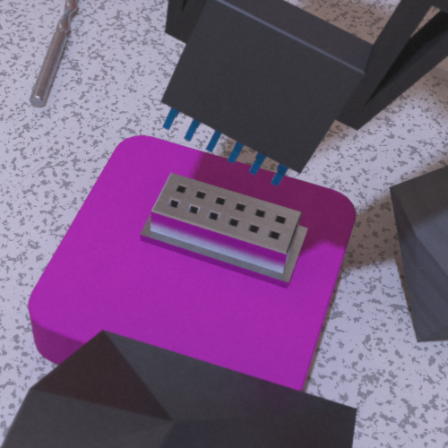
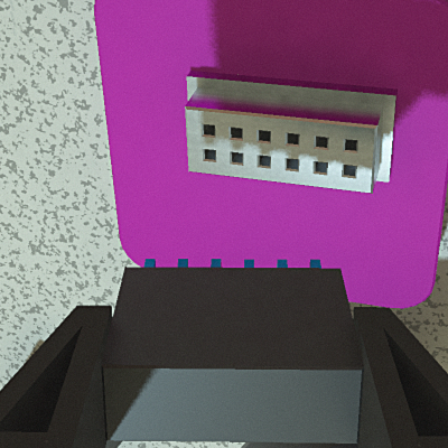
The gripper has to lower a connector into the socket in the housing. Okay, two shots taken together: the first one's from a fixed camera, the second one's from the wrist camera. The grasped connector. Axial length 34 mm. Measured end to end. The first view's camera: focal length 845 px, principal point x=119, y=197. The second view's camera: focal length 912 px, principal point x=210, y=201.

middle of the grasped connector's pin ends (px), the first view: x=223, y=148
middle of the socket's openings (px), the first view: x=226, y=210
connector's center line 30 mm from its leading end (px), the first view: x=284, y=35
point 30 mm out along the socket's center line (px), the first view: x=238, y=122
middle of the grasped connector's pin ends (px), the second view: x=232, y=277
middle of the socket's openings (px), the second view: x=278, y=151
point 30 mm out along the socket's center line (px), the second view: x=234, y=249
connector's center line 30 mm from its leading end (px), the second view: x=232, y=389
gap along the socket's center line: 28.4 mm
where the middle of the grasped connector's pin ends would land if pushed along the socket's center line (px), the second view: x=273, y=183
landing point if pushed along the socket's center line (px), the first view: x=214, y=230
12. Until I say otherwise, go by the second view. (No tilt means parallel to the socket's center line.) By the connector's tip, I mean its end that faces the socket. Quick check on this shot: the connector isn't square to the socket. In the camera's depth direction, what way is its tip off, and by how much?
Away from the camera, 15°
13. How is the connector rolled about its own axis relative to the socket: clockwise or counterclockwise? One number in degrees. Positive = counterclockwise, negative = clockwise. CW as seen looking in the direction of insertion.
0
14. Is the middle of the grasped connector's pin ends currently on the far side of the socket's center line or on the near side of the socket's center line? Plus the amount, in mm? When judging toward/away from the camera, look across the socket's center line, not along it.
far side, 6.7 mm
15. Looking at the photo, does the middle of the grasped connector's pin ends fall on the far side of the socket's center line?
yes
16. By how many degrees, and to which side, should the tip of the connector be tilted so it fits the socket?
10° to the right
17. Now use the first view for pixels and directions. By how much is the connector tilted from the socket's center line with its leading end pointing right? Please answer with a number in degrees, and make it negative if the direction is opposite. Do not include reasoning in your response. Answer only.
-17
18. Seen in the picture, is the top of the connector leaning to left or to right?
right
